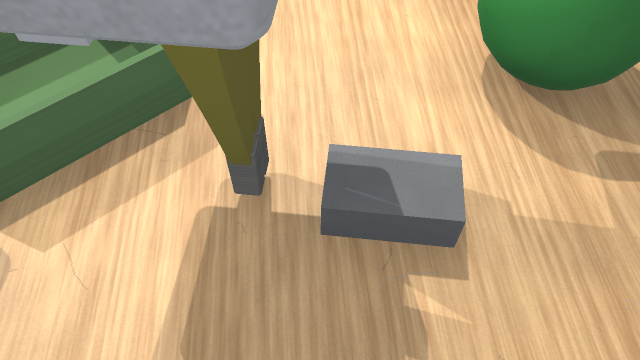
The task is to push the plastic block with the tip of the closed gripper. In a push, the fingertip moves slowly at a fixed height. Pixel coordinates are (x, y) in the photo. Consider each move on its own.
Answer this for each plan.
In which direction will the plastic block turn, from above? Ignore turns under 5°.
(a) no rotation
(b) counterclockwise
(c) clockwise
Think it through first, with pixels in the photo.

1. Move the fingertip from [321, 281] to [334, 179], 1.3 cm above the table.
Center of mass: [390, 195]
Looking along the push, its line passes 2.1 cm left of the center of mass.
Pushing on the left turns it clockwise.
Answer: c

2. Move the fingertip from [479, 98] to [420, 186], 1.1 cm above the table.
Center of mass: [390, 195]
Looking along the push, its line passes 0.8 cm left of the center of mass.
Pushing on the left turns it clockwise.
Answer: c

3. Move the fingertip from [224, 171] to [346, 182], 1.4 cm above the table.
Center of mass: [390, 195]
The line of the push goes through the center of mass.
That leaves almost no lever to turn it.
Answer: a
